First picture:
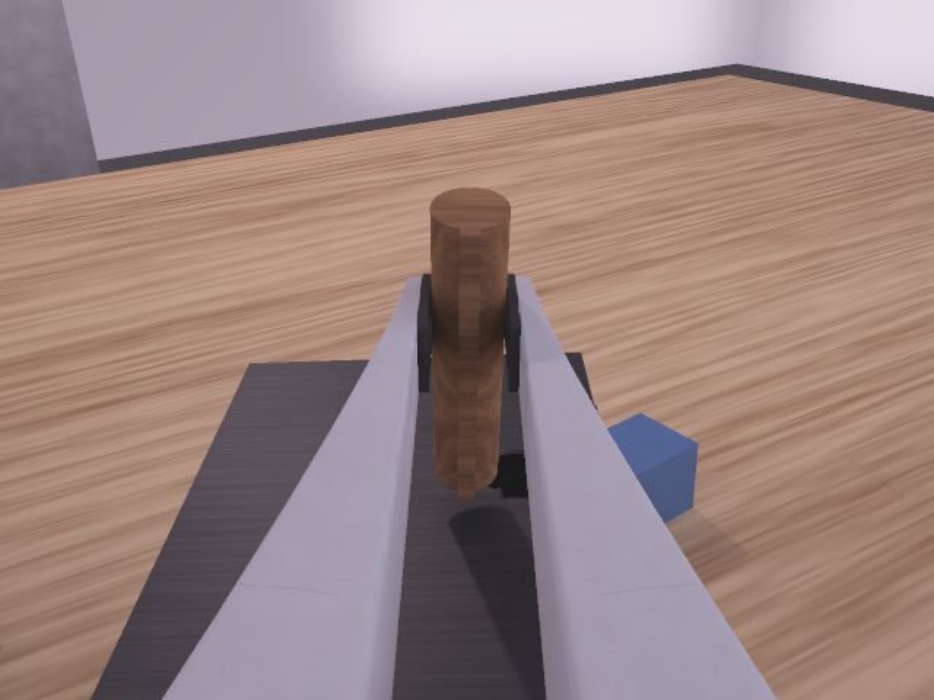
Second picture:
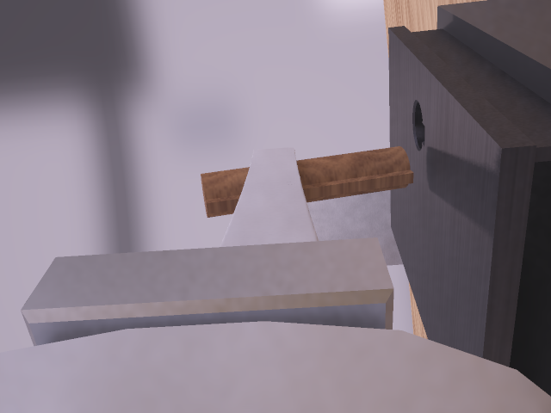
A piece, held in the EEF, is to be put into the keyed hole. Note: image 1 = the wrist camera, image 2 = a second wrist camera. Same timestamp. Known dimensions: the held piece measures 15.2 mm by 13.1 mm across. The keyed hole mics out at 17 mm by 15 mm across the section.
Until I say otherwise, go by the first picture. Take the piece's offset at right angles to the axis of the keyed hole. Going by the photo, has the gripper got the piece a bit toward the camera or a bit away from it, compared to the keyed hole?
A bit toward the camera, 8 mm.
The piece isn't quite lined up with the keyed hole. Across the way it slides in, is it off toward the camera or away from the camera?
toward
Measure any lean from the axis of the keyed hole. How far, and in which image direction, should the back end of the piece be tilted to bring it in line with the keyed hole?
3° to the left
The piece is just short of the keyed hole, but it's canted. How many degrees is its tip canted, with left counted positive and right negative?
+3°
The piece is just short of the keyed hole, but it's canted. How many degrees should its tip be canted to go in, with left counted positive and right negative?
-3°
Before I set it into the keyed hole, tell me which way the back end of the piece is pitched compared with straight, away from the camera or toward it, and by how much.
Toward the camera by 14°
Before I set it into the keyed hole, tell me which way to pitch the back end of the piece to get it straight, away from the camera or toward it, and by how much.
Away from the camera by 14°
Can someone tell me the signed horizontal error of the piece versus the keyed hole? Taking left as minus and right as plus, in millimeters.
-10 mm
